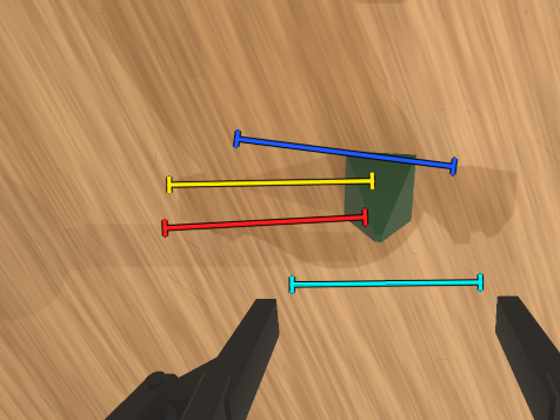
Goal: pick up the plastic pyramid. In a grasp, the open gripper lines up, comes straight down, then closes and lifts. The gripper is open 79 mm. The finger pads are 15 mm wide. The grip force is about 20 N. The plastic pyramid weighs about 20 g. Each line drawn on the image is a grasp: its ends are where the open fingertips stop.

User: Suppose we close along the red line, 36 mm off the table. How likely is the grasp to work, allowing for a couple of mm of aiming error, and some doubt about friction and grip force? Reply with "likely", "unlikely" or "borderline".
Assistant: unlikely
